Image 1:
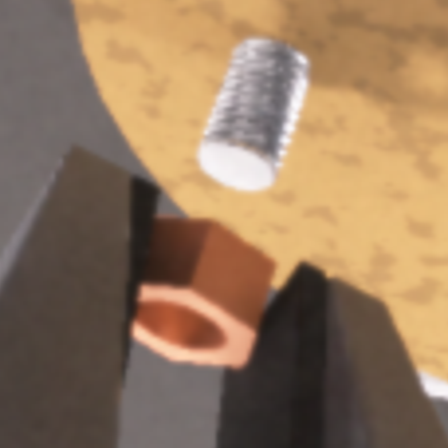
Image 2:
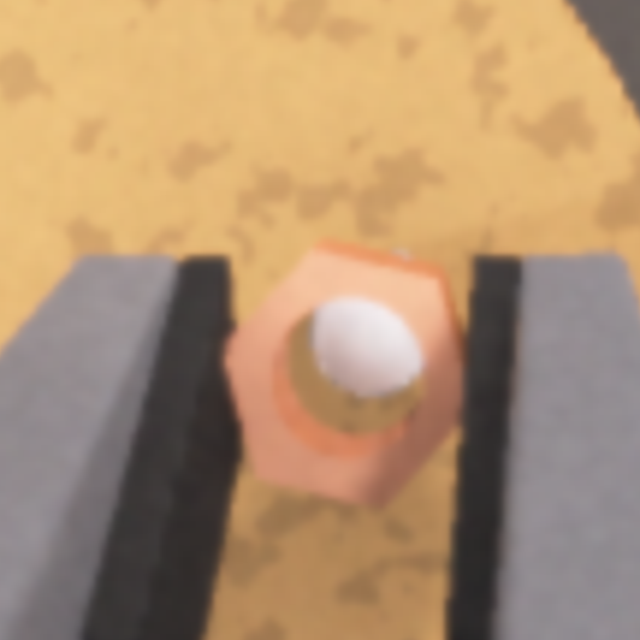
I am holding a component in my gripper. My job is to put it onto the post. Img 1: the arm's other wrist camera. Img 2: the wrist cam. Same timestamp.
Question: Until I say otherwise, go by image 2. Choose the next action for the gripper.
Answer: It's lined up and straight, so push it straight on.
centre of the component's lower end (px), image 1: (204, 254)
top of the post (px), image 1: (236, 167)
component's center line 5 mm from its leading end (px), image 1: (180, 324)
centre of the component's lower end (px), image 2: (359, 359)
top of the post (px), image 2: (371, 334)
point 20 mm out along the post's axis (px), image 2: (322, 412)
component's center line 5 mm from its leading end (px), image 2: (348, 378)
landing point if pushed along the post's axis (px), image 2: (373, 336)
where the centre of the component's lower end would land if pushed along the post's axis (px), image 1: (235, 166)

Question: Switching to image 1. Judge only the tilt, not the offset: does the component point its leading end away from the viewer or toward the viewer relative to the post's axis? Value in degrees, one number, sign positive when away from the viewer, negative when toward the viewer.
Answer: 0

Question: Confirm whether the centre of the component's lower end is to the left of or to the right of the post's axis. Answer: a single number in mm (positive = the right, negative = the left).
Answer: -0.1
